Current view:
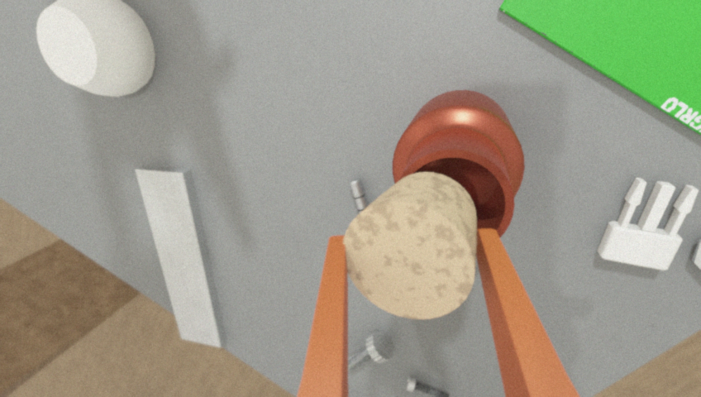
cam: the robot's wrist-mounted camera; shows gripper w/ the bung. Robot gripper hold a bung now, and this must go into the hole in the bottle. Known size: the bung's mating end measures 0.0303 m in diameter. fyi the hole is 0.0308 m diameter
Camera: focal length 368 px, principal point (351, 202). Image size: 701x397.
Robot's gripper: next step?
Tilt the bung's tail end 6.2° right, pivoting on its leading end. Move the bung 6.2 mm right and 2.5 mm to the near side. Then push it straight in.
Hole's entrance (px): (451, 205)
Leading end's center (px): (428, 215)
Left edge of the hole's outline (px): (401, 198)
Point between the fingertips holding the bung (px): (410, 238)
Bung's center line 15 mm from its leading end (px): (416, 238)
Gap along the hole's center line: 4.3 mm
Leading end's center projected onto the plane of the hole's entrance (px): (429, 210)
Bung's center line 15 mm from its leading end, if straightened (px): (423, 239)
